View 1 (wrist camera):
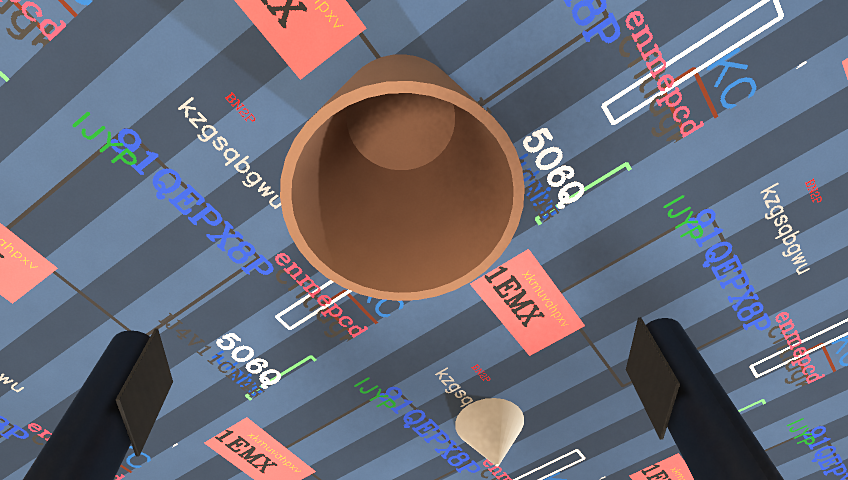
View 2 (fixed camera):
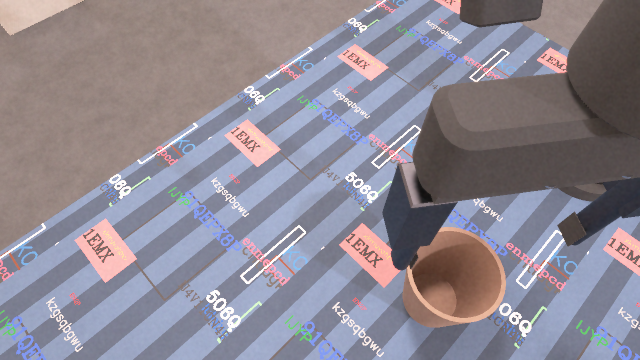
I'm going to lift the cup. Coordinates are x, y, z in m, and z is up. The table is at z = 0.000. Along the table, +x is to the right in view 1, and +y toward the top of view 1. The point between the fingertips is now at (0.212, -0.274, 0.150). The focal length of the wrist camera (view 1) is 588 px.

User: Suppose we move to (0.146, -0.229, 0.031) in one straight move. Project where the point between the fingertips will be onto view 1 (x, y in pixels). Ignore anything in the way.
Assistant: (211, 35)

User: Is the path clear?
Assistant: No
